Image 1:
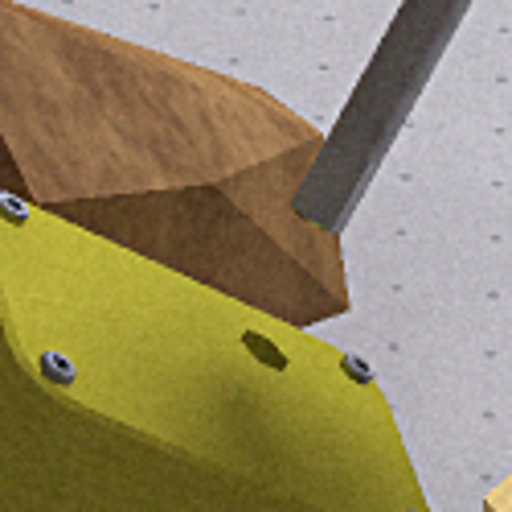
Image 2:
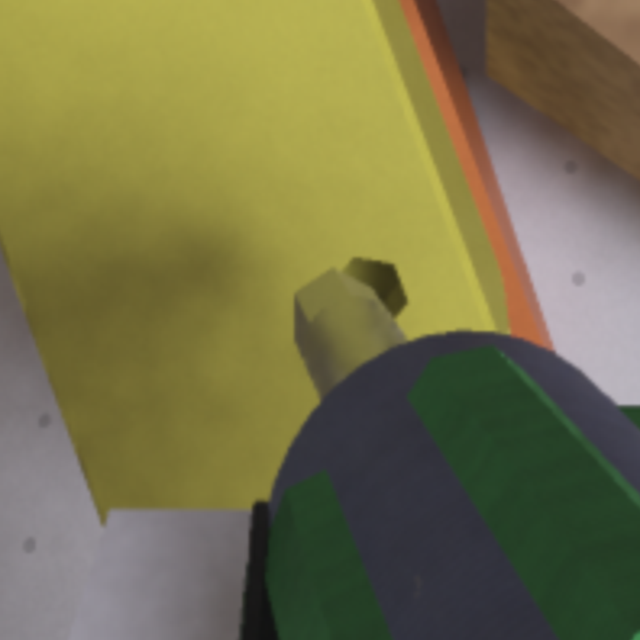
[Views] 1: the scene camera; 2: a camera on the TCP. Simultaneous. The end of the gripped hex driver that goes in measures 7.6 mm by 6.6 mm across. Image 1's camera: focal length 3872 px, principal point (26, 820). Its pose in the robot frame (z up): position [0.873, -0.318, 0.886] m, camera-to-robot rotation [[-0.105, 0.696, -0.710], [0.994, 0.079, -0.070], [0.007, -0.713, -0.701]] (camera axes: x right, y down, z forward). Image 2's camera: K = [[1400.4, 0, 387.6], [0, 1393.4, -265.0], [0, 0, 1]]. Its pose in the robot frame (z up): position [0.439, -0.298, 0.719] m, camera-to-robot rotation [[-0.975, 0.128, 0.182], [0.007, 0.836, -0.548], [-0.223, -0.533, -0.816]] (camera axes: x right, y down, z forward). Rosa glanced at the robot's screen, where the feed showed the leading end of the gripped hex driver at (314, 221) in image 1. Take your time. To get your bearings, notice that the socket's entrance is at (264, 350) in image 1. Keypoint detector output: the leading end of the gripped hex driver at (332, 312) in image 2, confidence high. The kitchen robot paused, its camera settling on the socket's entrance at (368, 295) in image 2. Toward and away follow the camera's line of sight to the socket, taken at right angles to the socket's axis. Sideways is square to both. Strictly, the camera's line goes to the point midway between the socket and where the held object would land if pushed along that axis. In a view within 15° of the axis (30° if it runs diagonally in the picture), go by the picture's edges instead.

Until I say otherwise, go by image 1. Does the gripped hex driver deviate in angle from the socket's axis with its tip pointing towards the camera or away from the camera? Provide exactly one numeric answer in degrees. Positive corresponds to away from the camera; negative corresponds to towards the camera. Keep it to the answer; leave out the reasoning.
-11

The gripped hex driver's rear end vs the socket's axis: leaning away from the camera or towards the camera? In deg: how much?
Away, 11 deg

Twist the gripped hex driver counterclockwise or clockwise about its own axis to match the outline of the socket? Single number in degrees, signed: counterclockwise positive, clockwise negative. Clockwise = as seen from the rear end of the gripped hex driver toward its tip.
21

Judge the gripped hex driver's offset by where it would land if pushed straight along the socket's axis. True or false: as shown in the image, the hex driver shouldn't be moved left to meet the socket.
True

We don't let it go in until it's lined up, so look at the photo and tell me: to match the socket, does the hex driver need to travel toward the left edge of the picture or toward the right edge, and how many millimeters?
Toward the right edge, 5.3 mm

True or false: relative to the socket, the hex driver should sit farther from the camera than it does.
True

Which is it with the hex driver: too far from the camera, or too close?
Too close to the camera, 3.3 mm.

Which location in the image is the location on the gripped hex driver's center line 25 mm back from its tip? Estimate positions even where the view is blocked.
(413, 43)

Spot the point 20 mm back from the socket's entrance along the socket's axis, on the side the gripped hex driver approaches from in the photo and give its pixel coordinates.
(356, 235)

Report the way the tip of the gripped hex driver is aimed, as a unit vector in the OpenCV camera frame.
[-0.46, 0.82, 0.34]

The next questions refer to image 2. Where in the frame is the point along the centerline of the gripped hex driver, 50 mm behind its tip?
(486, 583)

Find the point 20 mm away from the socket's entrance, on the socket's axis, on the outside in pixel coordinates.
(357, 386)

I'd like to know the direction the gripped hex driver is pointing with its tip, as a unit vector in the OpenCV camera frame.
[-0.19, 0.13, 0.97]

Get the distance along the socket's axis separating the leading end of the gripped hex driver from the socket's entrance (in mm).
19.3 mm

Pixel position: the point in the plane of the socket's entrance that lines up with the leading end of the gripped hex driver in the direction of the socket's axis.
(346, 234)

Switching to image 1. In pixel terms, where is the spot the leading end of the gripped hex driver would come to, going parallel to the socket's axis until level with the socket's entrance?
(226, 332)

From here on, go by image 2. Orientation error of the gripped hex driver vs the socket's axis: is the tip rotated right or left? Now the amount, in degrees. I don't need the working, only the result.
Left, 12 deg
